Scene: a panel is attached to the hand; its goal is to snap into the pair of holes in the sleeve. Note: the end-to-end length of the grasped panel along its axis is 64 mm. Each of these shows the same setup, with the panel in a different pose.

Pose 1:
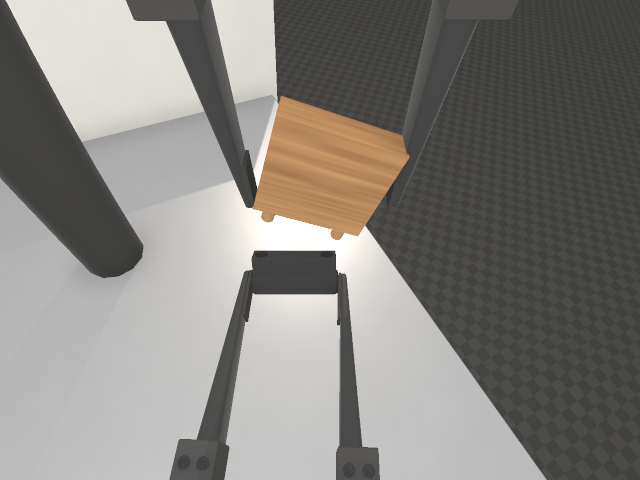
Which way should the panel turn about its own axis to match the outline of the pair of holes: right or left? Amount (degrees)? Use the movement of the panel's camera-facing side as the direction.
0 degrees

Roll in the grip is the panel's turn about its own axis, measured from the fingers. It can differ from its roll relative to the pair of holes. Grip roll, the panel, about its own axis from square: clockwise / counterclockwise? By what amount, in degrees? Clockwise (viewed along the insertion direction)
clockwise, 4 degrees

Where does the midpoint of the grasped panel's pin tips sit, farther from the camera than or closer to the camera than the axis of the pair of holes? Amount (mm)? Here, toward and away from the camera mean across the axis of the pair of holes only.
closer, 8.4 mm
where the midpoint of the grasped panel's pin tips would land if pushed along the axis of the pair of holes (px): (303,261)
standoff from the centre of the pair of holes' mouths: 20.3 mm

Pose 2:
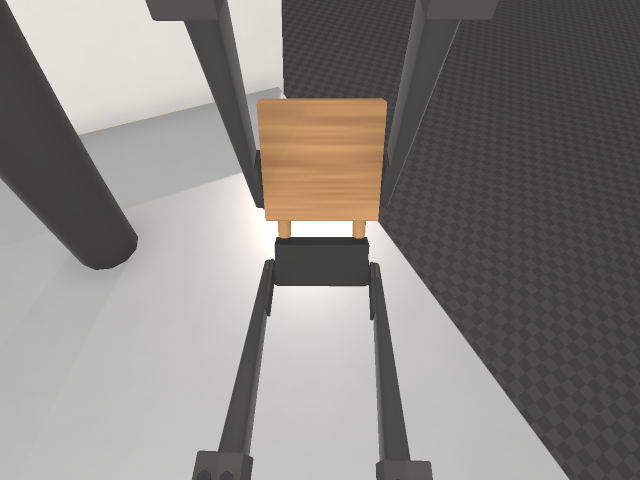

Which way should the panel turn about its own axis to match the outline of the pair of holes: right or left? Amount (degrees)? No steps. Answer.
0 degrees

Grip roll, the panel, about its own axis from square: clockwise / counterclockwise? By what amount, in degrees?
0 degrees

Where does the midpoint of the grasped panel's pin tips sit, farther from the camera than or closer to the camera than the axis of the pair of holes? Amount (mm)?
0.0 mm
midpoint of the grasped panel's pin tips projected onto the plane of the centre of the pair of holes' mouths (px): (321,240)
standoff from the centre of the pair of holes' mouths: 2.5 mm

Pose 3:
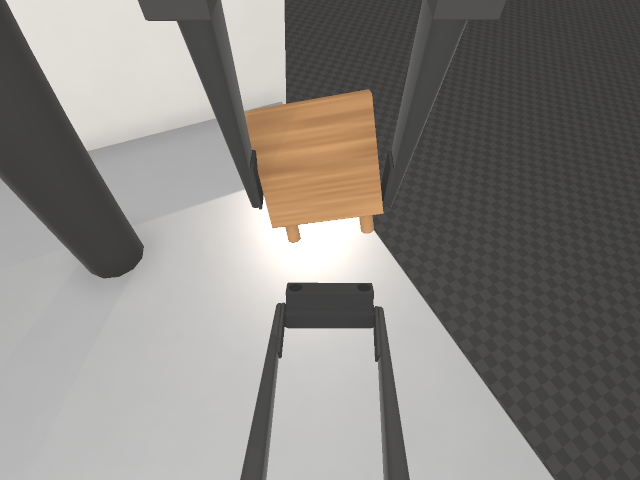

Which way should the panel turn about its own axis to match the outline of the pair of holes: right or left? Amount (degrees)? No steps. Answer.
right, 3 degrees

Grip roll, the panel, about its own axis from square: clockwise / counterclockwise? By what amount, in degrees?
clockwise, 3 degrees

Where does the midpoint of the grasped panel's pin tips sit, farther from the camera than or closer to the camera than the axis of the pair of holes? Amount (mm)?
0.0 mm
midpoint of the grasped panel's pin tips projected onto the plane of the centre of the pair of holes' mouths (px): (330,287)
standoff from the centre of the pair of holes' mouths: 30.9 mm

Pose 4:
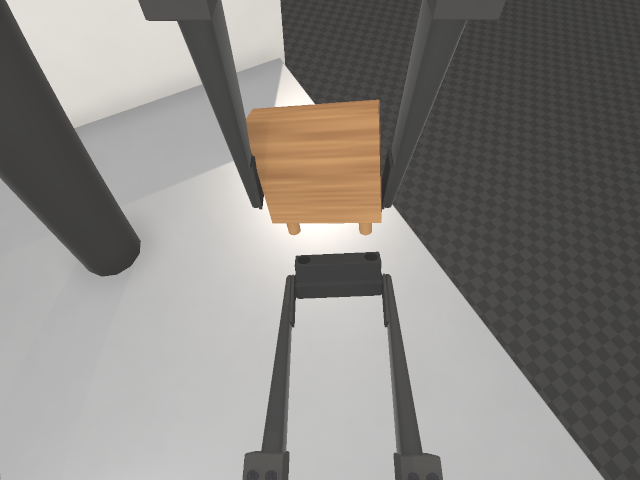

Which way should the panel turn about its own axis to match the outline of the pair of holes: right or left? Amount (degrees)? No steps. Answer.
right, 9 degrees

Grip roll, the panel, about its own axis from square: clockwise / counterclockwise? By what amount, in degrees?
clockwise, 8 degrees

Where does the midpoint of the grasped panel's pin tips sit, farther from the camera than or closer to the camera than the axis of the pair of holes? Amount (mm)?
closer, 3.0 mm
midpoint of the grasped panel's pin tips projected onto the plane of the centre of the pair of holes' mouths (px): (331,261)
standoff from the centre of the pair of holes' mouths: 19.2 mm

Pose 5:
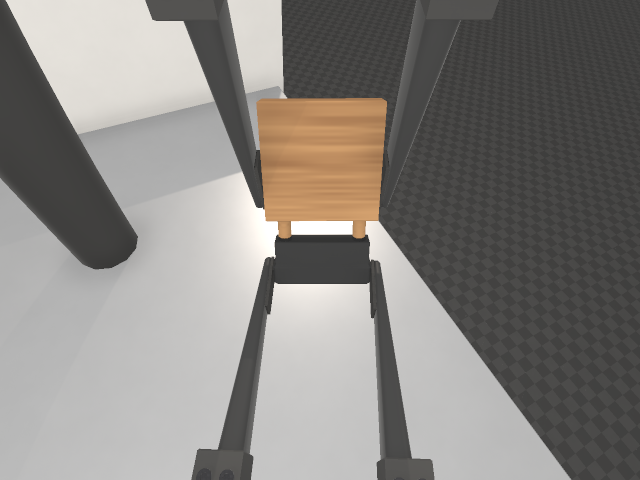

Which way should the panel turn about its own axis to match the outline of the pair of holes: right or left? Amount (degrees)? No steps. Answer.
0 degrees

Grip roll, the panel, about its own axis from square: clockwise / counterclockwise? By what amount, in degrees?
0 degrees

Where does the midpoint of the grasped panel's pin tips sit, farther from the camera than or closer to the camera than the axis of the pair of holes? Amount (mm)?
farther, 0.3 mm
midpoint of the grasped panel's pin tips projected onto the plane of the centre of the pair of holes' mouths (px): (321,238)
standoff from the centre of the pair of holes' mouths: 1.0 mm

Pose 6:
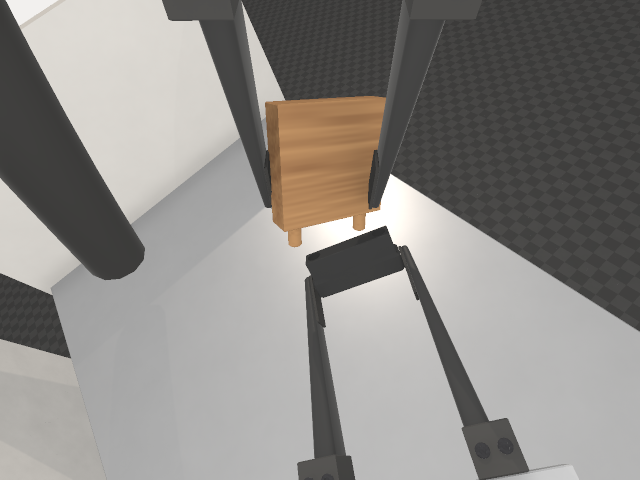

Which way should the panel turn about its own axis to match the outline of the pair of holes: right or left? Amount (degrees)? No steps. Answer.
left, 30 degrees

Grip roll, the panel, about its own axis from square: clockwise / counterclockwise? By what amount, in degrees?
counterclockwise, 30 degrees

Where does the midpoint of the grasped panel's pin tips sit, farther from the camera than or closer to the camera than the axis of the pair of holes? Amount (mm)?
closer, 7.1 mm
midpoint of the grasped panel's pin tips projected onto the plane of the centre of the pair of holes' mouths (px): (337,255)
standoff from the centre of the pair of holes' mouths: 11.9 mm

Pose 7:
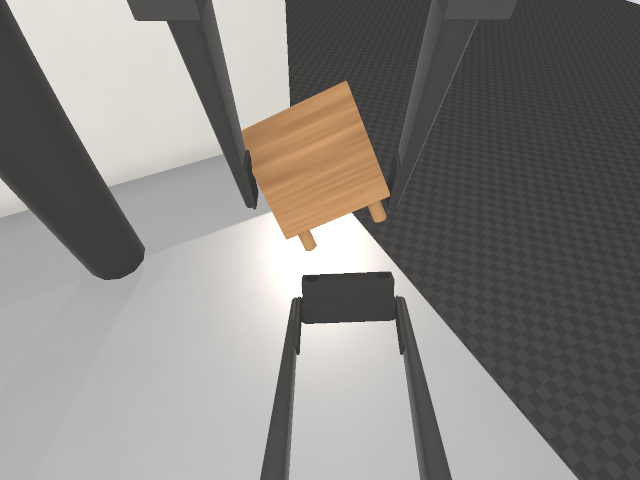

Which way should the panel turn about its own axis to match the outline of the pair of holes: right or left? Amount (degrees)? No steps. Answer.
0 degrees

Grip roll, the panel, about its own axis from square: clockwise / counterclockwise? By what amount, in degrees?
0 degrees

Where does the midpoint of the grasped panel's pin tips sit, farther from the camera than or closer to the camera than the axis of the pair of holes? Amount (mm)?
closer, 0.4 mm
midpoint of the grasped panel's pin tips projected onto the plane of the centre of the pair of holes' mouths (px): (346,277)
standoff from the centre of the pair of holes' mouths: 23.2 mm
